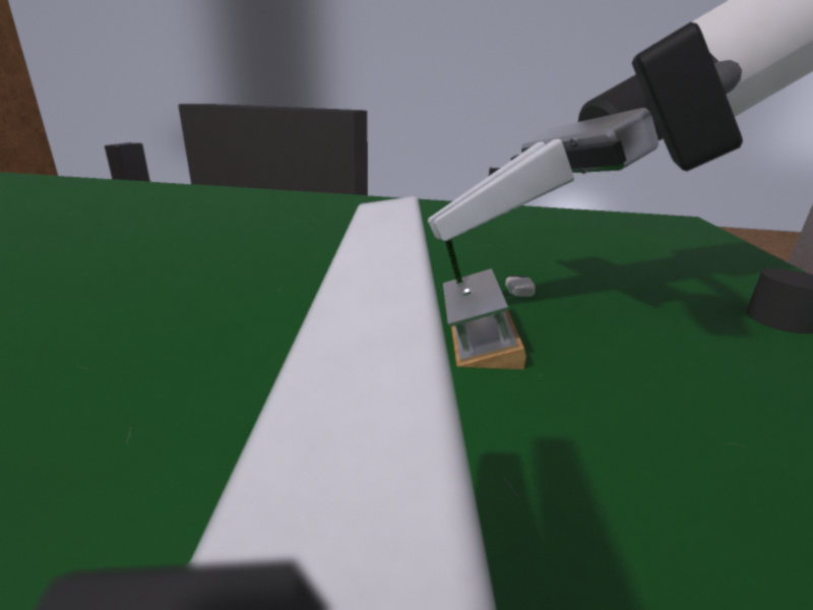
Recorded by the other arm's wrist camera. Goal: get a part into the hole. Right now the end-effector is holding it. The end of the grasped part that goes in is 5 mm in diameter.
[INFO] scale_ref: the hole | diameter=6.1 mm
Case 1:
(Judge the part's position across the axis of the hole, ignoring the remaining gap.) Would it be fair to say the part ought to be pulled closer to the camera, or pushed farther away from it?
pulled
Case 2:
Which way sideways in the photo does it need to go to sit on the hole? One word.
right
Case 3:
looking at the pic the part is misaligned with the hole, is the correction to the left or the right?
to the right
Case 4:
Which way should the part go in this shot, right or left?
It should go right.
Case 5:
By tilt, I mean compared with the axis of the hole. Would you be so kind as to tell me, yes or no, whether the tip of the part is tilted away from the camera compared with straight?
No
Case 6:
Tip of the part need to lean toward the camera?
No
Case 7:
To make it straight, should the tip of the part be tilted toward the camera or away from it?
The tip should be tilted 22° away from the camera.
